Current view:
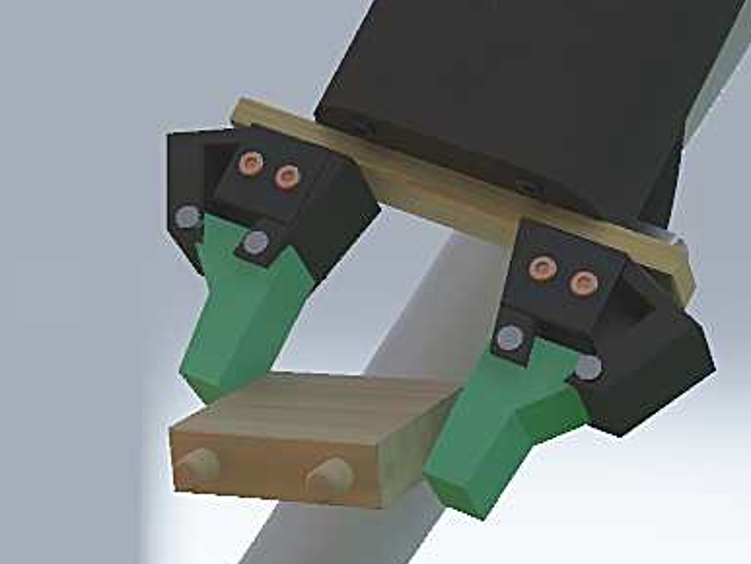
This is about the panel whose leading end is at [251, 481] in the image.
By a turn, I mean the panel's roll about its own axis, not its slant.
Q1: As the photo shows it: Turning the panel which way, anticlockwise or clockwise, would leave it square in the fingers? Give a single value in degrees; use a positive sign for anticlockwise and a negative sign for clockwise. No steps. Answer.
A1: -18
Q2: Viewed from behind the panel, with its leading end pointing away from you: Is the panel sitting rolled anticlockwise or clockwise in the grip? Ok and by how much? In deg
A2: 18° clockwise
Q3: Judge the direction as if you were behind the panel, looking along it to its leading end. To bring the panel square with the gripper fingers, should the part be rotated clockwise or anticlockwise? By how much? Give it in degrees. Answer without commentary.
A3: 18° anticlockwise
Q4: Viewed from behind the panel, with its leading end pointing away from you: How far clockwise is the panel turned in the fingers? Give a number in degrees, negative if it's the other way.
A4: 18
